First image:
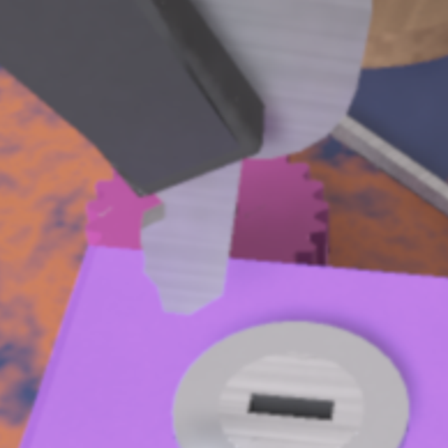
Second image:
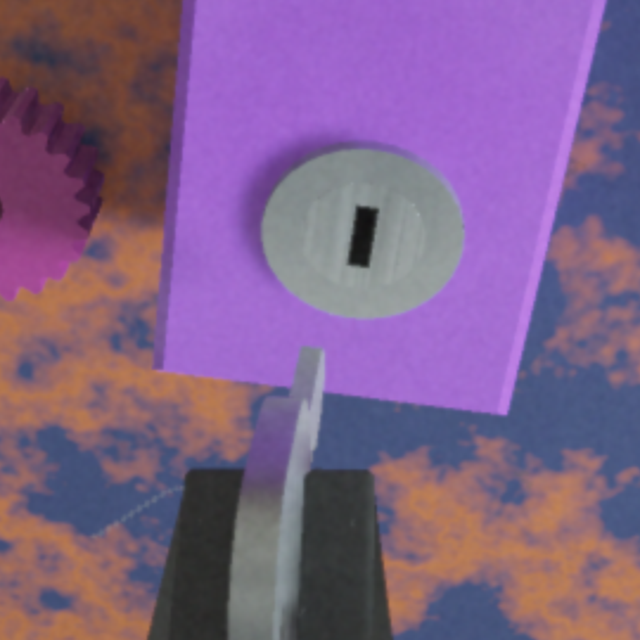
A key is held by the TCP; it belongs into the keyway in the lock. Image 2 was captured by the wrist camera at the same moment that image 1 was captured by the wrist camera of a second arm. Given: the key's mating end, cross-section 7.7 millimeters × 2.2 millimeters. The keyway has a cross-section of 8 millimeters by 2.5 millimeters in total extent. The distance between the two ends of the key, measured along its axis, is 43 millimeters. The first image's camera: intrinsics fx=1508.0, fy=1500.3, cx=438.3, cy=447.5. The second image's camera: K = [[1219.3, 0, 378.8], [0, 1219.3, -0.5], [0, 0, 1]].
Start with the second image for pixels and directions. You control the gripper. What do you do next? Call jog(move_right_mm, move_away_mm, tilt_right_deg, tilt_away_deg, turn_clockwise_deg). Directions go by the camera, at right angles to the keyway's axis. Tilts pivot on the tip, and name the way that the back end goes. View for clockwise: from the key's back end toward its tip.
jog(4.0, -10.4, 3, 10, 7)
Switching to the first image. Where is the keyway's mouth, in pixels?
(291, 407)
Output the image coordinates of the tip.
(177, 304)
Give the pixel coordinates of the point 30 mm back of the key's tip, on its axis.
(208, 26)
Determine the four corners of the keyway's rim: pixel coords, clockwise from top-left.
(251, 393), (335, 400), (331, 421), (246, 413)
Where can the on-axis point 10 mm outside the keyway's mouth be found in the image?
(286, 335)
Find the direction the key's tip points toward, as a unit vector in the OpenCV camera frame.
[-0.21, 0.64, 0.74]
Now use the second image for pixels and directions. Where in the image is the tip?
(314, 364)
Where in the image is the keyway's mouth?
(362, 236)
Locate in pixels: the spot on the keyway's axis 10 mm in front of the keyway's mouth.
(359, 294)
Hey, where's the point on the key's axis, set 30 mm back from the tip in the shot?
(275, 558)
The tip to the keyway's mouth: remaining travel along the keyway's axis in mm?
9.0 mm
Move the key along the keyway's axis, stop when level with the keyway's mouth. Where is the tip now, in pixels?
(320, 310)
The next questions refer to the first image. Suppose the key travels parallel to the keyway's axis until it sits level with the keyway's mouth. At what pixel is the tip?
(186, 369)
